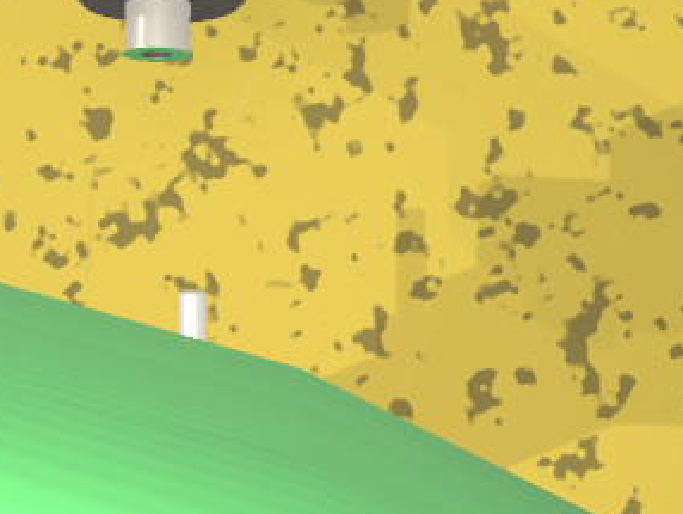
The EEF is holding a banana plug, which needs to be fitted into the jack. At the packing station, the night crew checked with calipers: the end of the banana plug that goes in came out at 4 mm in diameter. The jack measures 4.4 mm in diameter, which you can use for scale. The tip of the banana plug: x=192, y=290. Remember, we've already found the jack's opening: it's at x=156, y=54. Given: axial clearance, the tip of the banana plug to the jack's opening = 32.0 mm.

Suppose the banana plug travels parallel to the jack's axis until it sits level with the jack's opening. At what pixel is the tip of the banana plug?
x=197, y=53

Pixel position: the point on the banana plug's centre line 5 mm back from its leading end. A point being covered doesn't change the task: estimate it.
x=192, y=328

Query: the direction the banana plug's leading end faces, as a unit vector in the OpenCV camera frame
[-0.01, -0.99, -0.11]

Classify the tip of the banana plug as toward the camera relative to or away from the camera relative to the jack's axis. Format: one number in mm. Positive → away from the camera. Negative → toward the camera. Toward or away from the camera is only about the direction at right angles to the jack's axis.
-1.3

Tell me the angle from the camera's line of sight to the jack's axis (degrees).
78

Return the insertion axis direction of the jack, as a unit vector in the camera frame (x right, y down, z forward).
[0.02, -0.99, -0.10]

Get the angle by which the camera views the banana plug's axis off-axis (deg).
90
